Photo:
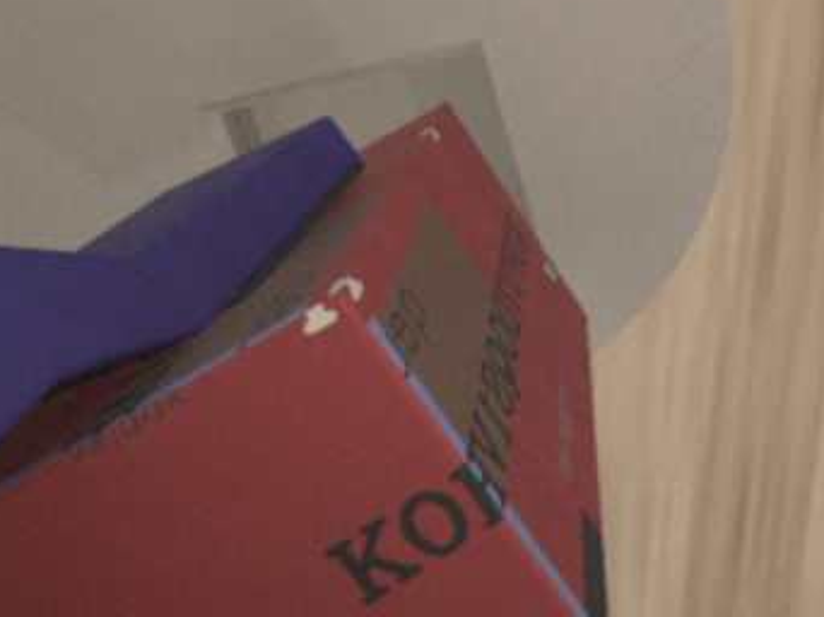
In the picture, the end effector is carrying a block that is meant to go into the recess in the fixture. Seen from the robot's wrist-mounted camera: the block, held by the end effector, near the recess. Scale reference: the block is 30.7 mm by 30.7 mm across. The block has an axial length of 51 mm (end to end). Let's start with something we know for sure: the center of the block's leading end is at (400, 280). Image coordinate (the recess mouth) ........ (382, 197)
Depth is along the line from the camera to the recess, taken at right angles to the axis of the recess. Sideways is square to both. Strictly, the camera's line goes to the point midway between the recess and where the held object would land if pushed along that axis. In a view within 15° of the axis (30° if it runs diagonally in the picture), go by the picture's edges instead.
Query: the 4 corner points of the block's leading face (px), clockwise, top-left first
(200, 243), (446, 104), (582, 313), (356, 449)

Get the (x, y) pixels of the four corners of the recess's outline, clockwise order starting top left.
(213, 117), (469, 55), (533, 268), (298, 334)

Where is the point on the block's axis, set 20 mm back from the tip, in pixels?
(364, 368)

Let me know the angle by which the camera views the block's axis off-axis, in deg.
24°

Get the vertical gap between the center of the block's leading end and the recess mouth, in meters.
0.0171 m

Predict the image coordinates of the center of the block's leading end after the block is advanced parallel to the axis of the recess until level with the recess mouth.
(422, 216)

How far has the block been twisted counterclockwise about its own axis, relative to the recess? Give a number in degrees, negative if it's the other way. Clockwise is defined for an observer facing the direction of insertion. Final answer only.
16

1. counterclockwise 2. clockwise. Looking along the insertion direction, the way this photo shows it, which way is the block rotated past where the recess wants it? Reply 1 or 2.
1

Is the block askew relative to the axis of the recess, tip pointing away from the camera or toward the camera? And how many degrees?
Away, 5°

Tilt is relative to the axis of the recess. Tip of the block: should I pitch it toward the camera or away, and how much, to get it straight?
Toward, 5°

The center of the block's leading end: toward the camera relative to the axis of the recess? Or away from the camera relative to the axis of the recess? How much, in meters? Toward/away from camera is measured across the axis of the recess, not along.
Away, 0.0009 m

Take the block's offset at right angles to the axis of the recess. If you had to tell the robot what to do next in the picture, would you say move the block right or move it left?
I'd say move it left.

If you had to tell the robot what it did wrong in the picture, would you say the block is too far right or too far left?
I'd say it's too far right.
